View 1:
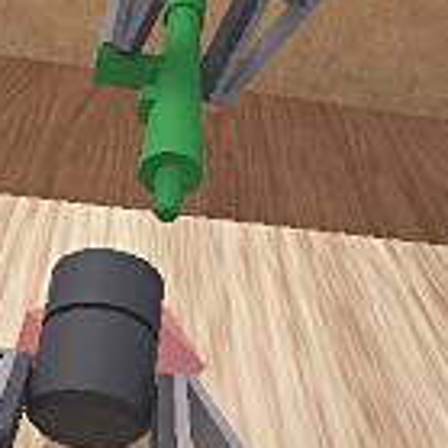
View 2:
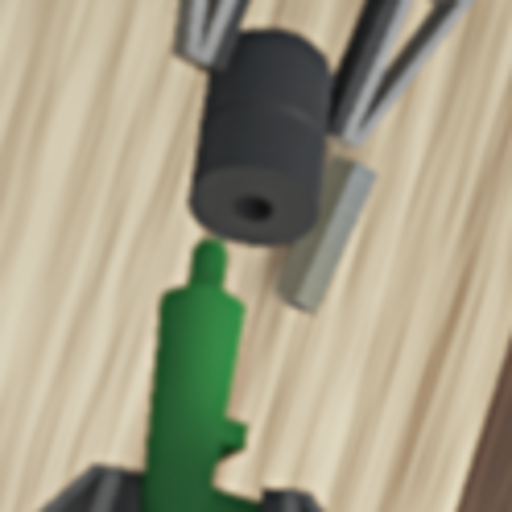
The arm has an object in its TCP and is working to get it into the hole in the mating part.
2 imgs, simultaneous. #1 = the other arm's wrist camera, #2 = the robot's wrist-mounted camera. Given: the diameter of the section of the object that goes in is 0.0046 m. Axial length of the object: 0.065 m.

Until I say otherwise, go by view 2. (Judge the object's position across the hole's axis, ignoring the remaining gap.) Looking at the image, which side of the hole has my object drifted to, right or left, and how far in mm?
Left, 4.4 mm

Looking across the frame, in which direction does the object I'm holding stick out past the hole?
To the left.

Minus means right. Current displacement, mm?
4.4 mm

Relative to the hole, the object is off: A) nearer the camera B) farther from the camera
A
